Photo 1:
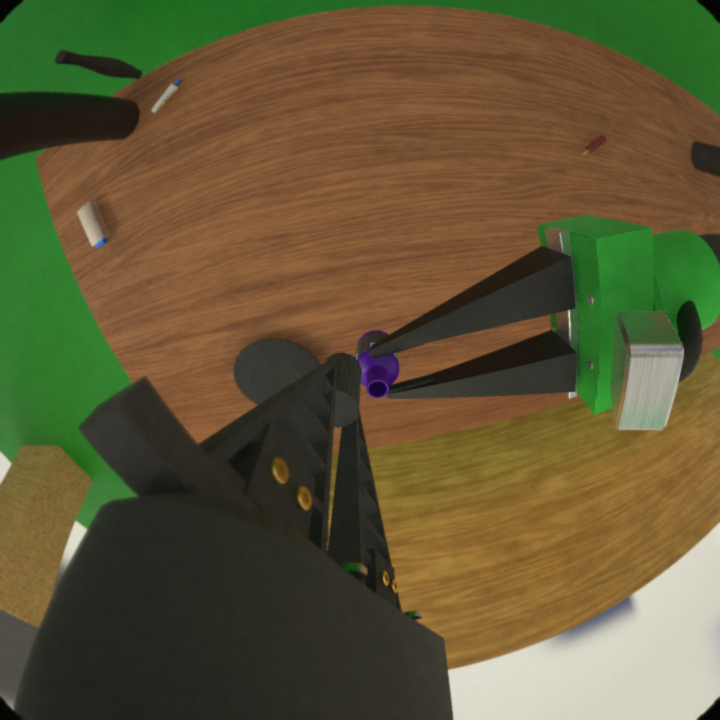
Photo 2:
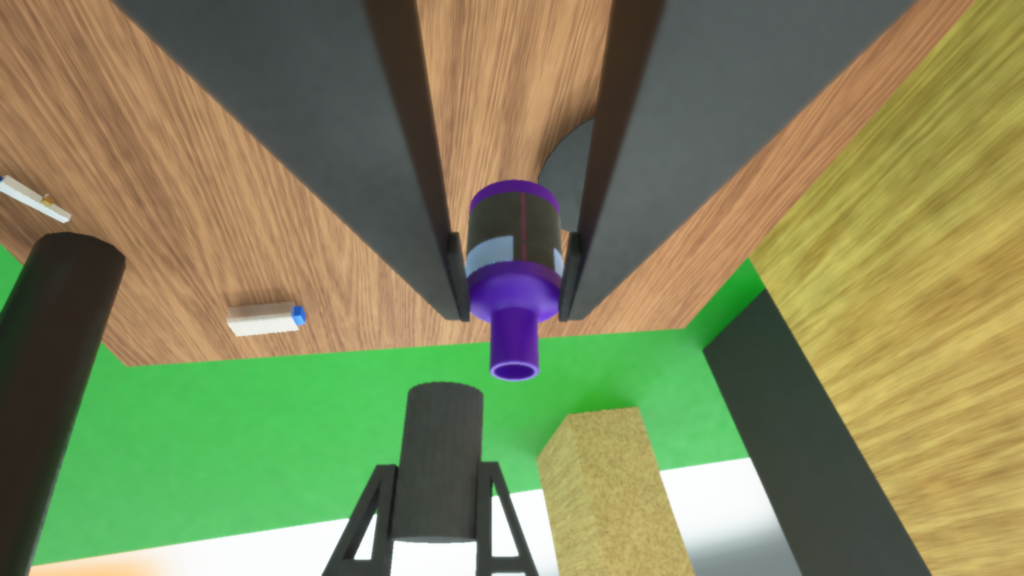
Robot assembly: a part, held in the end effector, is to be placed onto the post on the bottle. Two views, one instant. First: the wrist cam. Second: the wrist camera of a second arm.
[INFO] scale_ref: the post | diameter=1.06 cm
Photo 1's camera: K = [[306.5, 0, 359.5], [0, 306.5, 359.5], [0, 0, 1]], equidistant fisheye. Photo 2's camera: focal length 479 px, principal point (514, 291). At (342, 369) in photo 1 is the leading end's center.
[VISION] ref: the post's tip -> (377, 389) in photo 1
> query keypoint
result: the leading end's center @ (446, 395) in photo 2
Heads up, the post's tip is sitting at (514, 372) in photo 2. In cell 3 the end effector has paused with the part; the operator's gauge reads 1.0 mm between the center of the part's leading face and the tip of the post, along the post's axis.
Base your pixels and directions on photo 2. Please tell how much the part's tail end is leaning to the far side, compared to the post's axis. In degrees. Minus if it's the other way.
0

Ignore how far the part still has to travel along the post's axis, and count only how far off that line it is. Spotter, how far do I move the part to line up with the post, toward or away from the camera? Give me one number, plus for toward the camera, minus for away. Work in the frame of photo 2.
+12.7 mm

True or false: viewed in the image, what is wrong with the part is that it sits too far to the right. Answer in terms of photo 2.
False

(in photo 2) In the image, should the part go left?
No
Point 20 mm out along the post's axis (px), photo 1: (378, 415)
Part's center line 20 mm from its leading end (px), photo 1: (338, 394)
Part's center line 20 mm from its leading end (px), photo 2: (439, 486)
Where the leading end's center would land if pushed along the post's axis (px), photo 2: (446, 391)
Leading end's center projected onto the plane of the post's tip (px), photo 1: (342, 368)

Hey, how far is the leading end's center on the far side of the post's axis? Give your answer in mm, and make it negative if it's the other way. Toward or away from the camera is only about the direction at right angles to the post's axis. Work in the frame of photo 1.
-10.0

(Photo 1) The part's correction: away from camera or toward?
Away from the camera.

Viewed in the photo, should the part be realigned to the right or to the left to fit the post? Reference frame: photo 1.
Right

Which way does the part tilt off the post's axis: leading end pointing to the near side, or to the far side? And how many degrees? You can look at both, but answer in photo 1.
0°
